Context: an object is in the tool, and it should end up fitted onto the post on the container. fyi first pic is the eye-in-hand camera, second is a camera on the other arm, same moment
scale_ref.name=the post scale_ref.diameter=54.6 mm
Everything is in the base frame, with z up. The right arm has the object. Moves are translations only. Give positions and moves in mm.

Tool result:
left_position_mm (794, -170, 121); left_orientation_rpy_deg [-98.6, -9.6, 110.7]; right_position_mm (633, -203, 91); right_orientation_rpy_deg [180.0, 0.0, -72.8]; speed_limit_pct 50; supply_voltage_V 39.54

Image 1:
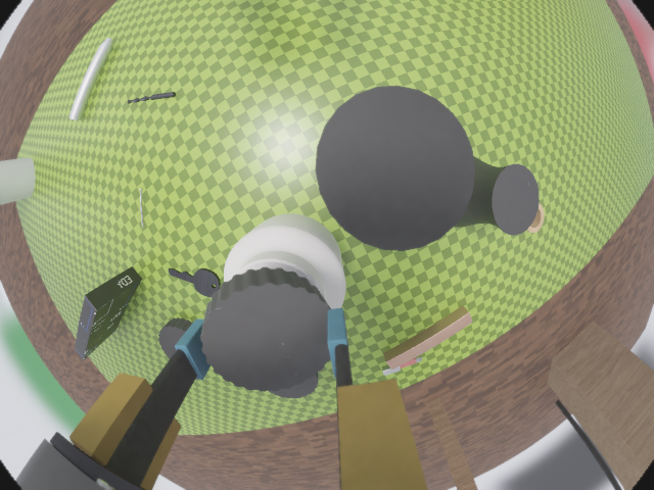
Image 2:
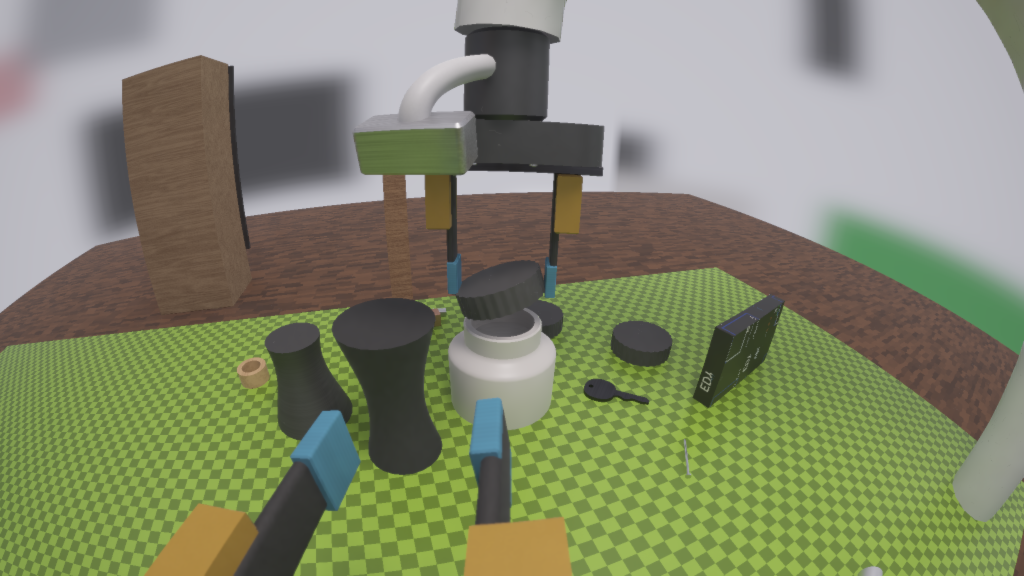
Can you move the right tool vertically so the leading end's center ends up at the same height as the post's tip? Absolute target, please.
(633, -203, 74)
